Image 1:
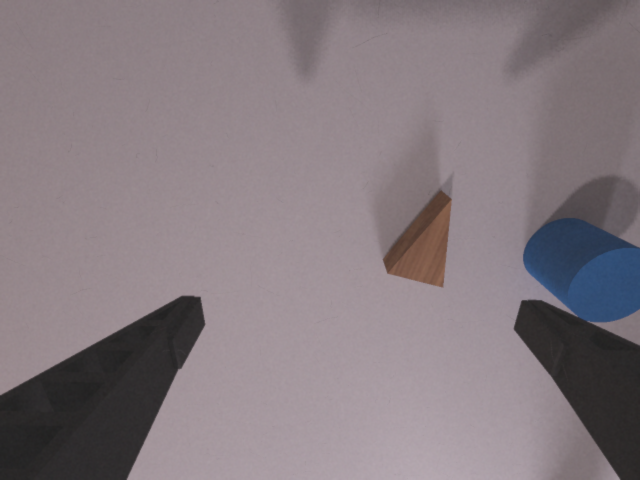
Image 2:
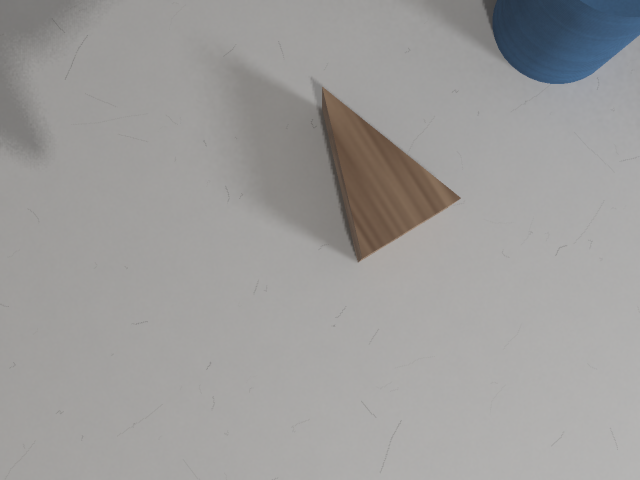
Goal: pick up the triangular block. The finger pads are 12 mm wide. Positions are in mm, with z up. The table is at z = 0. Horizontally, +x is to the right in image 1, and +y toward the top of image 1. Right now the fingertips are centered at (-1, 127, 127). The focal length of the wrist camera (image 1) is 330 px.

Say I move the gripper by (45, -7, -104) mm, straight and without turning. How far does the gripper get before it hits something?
All the way

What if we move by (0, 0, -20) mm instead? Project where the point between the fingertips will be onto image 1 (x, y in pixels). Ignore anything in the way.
(353, 282)

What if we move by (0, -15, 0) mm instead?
(356, 348)

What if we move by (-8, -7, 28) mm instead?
(334, 396)

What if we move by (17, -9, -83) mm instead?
(374, 239)

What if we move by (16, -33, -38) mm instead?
(382, 322)

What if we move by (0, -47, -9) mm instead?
(351, 394)

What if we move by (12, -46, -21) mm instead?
(377, 370)
